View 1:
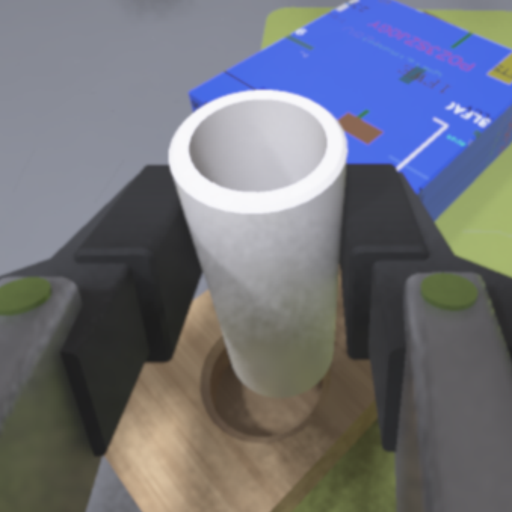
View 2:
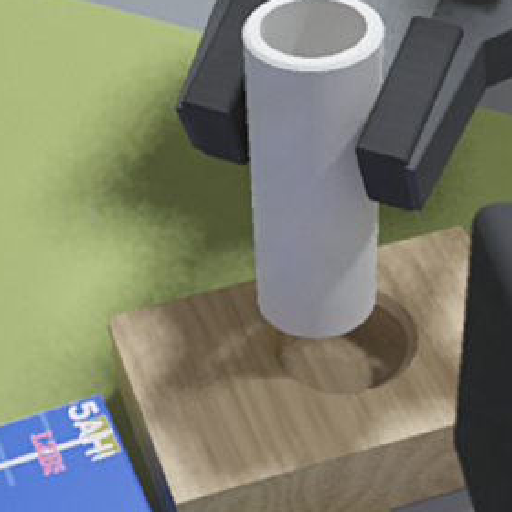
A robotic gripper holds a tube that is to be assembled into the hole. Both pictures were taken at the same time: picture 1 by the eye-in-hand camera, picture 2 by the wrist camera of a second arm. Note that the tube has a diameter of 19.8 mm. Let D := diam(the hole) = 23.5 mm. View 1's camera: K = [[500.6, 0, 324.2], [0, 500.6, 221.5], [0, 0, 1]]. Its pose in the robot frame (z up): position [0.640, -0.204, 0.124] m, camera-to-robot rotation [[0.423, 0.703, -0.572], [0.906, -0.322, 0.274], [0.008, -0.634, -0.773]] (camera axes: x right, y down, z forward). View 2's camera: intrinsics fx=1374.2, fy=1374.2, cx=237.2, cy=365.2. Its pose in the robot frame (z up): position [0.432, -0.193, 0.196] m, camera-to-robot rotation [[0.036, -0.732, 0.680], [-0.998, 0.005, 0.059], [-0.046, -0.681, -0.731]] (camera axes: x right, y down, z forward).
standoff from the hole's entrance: 10 mm
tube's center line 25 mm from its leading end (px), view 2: [314, 179]
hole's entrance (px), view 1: [265, 375]
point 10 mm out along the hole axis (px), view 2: [341, 295]
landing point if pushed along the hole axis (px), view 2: [316, 336]
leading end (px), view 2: [316, 296]
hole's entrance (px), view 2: [340, 336]
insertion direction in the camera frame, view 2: [0.05, 0.68, 0.73]
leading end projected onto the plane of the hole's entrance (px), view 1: [284, 367]
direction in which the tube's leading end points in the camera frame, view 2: [0.05, 0.69, 0.72]
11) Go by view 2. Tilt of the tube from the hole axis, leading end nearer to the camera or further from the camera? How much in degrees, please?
1° nearer
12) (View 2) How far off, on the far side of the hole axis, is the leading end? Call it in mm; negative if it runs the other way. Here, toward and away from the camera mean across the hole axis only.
0
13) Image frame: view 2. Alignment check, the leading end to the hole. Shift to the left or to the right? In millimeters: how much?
4 mm right
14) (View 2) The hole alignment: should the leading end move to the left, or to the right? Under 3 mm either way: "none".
right
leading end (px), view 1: [282, 346]
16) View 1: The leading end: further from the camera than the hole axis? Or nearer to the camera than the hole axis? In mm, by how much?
1 mm further
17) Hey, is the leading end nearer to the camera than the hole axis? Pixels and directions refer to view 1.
no
